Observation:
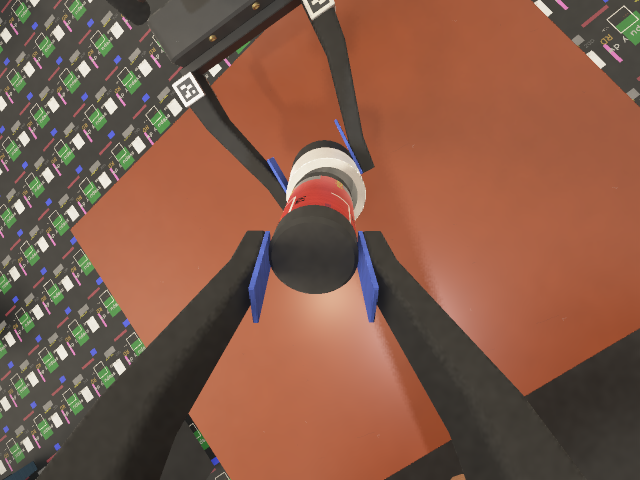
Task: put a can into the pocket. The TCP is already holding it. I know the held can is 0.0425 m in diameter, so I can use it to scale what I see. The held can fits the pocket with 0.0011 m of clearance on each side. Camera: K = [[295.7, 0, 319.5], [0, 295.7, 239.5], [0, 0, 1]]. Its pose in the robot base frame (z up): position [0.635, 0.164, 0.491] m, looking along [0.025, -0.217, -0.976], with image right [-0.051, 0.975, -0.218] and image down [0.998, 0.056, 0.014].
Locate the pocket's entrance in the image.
(326, 197)
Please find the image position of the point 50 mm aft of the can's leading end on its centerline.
(316, 232)
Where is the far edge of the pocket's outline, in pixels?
(328, 225)
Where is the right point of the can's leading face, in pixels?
(349, 199)
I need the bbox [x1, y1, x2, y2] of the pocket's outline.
[294, 167, 357, 225]
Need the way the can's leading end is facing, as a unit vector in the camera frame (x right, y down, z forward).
[0.06, -0.46, 0.88]
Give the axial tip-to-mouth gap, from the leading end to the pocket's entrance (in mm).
4 mm
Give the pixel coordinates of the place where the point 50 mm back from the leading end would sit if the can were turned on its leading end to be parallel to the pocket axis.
(323, 236)
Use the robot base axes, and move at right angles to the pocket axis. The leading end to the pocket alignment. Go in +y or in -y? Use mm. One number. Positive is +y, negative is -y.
3
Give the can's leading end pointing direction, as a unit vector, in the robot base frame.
[-0.44, -0.16, -0.88]
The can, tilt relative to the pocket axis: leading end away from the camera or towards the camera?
Away
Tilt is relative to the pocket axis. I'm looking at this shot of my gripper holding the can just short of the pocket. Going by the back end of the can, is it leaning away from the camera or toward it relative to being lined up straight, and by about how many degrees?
Toward the camera, 3°
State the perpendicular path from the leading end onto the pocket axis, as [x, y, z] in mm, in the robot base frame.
[-0.8, 3.4, -0.5]
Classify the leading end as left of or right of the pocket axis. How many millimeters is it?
Left, 3 mm
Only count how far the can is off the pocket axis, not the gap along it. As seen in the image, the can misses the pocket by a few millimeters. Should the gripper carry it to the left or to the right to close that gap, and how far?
To the right, 3 mm
